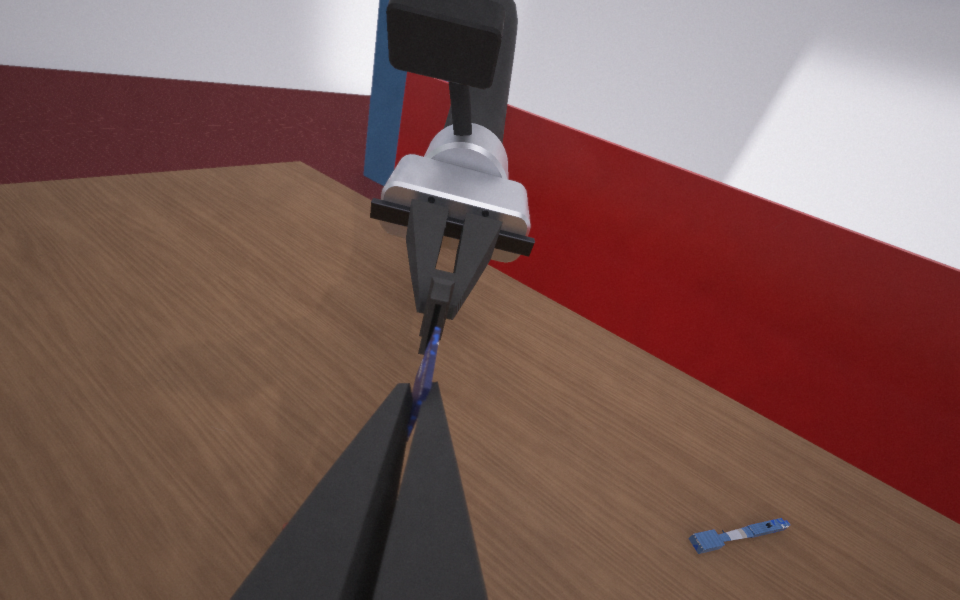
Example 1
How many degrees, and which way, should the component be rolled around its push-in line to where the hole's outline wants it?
7° counterclockwise.
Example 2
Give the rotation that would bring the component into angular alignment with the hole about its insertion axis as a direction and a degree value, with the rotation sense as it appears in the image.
anticlockwise 7 deg
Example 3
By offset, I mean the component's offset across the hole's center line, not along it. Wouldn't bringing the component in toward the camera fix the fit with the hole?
No
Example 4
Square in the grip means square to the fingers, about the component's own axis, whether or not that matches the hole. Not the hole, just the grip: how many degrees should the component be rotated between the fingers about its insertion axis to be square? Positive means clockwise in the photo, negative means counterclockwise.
-25°
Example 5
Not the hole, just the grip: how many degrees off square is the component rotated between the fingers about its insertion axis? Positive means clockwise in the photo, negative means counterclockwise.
25°
